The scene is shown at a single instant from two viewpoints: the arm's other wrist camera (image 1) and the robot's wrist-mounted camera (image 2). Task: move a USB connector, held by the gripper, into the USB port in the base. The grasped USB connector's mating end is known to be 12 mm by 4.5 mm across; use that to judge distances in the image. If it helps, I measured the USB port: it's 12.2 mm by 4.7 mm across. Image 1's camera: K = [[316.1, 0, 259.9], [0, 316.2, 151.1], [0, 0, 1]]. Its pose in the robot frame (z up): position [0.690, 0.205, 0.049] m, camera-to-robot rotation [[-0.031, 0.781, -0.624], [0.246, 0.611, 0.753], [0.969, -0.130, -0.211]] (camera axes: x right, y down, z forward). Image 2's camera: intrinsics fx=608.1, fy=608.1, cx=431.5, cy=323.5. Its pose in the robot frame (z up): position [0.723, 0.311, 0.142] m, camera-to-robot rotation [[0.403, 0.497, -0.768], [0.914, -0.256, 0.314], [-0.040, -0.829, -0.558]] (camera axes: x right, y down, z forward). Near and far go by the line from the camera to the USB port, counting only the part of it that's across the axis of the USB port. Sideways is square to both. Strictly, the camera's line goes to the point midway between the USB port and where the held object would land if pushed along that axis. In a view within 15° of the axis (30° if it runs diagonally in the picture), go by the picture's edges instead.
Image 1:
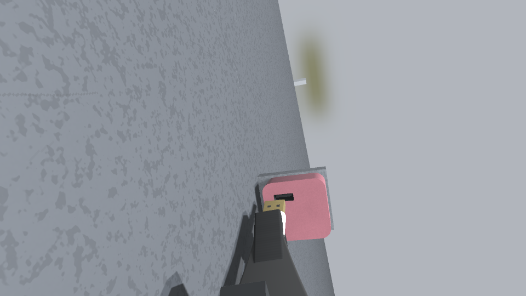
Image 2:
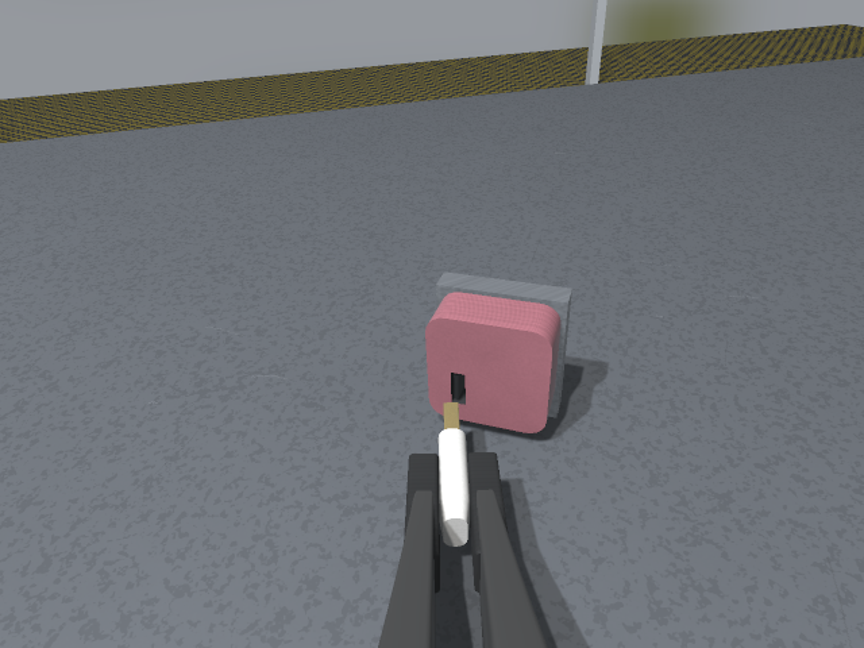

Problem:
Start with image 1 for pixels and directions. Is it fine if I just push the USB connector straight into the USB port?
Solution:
Not yet. Swing the USB connector's rear end 9° left and 16° closer to the camera, pivoting on its leading end. Move the USB connector 0.0035 m right and 0.0023 m closer to the camera. Then push it straight in.
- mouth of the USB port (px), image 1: x=283, y=197
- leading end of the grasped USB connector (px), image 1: x=275, y=203
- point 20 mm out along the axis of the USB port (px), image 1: x=279, y=208
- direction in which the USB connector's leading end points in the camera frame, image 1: [0.13, -0.47, 0.87]
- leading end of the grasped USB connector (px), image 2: x=451, y=416
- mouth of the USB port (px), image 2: x=458, y=388
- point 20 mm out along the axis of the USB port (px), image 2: x=438, y=431
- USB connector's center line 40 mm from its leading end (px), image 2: x=455, y=525
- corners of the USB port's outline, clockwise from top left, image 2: x=450, y=372, x=465, y=374, x=465, y=404, x=451, y=402
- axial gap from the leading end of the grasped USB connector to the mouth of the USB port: 0.0086 m
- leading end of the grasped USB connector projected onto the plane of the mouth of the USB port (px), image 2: x=459, y=399
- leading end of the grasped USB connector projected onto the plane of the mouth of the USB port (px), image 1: x=277, y=198
